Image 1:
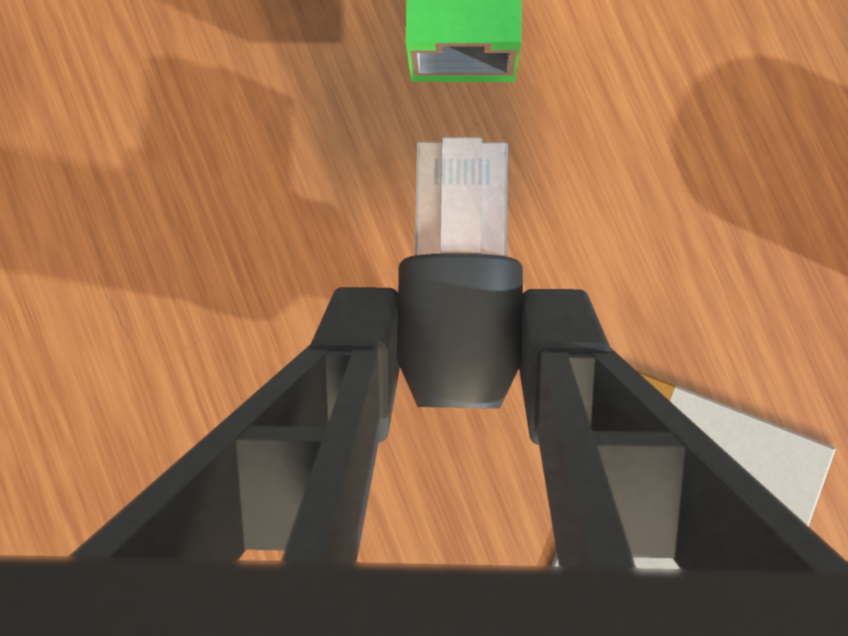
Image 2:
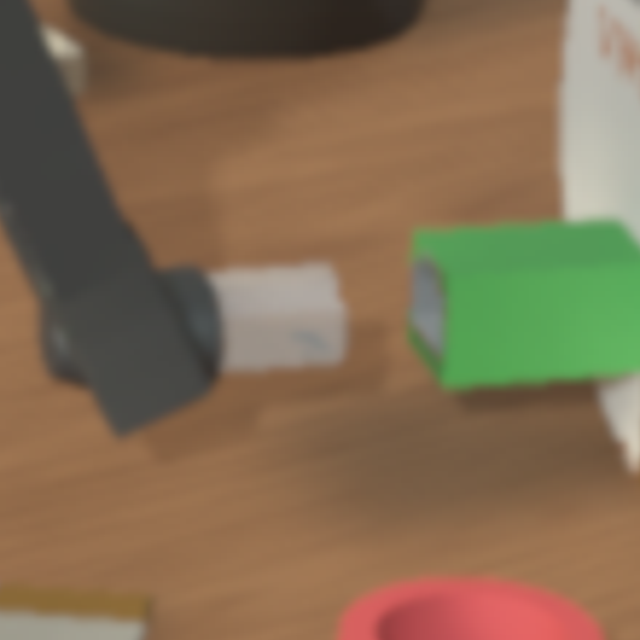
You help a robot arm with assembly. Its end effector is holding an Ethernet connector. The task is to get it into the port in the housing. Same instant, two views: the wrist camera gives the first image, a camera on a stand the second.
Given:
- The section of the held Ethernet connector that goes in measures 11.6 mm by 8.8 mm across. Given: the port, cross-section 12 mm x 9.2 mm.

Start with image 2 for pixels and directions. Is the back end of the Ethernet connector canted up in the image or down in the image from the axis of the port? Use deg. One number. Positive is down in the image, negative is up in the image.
0.3
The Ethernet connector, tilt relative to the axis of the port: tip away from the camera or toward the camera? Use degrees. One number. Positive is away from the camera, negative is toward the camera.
-0.3
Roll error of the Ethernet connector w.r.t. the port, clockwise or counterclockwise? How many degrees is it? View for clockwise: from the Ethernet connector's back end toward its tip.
0.0°
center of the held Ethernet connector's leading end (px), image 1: x=462, y=148
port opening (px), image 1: x=463, y=63
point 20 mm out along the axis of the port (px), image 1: x=461, y=210
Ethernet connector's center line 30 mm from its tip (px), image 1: x=459, y=377
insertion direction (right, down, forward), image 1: [0.02, -0.99, 0.11]
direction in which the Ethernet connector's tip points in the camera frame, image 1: [0.02, -0.99, 0.10]
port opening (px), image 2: x=427, y=308
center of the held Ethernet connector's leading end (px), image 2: x=332, y=316
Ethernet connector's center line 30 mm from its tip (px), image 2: x=80, y=335
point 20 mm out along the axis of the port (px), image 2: x=262, y=320
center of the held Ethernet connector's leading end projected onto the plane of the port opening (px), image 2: x=427, y=309
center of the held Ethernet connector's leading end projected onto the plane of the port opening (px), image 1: x=463, y=63
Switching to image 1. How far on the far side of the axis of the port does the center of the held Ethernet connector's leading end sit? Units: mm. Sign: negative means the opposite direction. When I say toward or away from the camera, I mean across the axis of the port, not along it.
0
